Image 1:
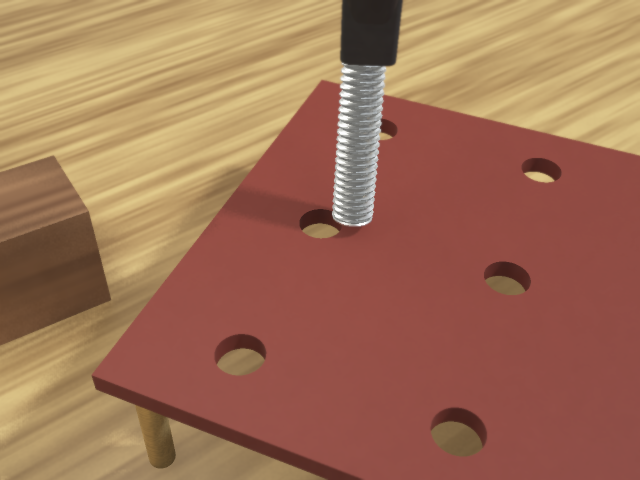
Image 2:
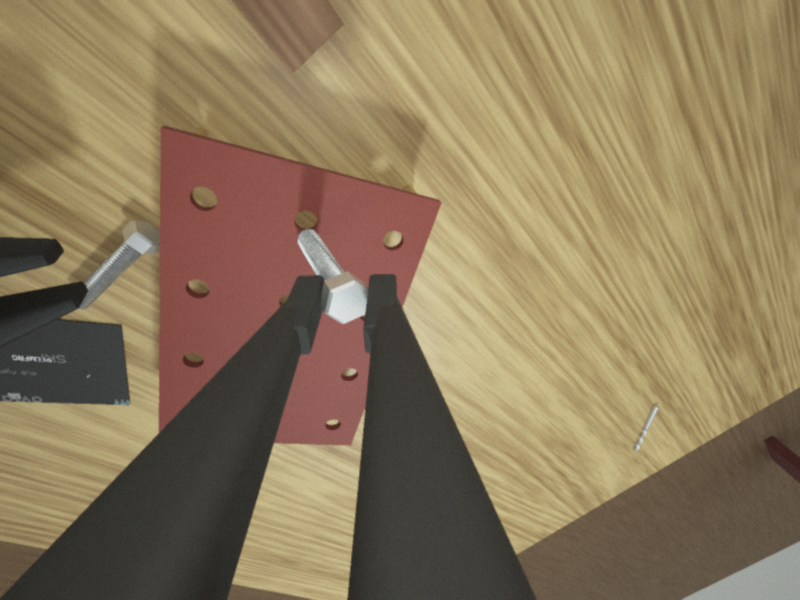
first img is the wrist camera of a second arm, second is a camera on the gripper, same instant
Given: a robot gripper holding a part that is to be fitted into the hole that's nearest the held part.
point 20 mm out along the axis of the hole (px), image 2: [305, 243]
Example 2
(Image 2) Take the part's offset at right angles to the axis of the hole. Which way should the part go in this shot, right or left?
It should go left.
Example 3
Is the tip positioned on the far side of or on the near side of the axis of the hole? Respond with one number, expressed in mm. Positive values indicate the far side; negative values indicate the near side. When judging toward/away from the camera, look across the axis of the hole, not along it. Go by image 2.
6.0
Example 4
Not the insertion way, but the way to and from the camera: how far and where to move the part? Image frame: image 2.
6.0 mm closer to the camera
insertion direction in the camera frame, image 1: [-0.02, 0.73, 0.69]
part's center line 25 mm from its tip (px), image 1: [361, 93]
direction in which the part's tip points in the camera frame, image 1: [-0.05, 0.87, 0.50]
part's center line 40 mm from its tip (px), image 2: [340, 289]
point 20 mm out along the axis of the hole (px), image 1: [323, 139]
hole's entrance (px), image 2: [306, 221]
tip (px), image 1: [352, 218]
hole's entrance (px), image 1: [320, 223]
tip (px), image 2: [307, 238]
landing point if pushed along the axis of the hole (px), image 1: [351, 225]
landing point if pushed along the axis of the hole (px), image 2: [308, 236]
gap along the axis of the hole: 2.0 mm
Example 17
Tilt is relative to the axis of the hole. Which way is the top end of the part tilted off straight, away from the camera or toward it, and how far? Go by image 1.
Away from the camera, 13.5 degrees
